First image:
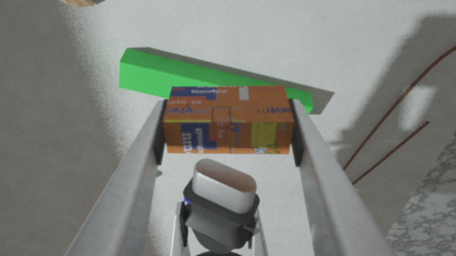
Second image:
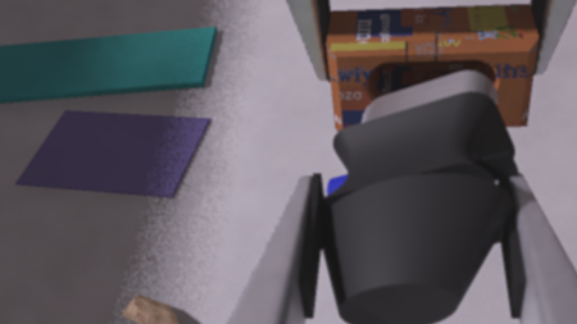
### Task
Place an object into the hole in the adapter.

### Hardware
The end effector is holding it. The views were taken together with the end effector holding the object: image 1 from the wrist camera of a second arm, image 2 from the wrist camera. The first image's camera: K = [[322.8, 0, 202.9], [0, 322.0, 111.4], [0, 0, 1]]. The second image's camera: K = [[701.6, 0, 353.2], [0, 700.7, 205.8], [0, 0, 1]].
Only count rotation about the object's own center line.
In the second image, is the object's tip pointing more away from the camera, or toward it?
away
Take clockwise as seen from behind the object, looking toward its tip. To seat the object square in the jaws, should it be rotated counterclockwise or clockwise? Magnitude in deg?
23° clockwise
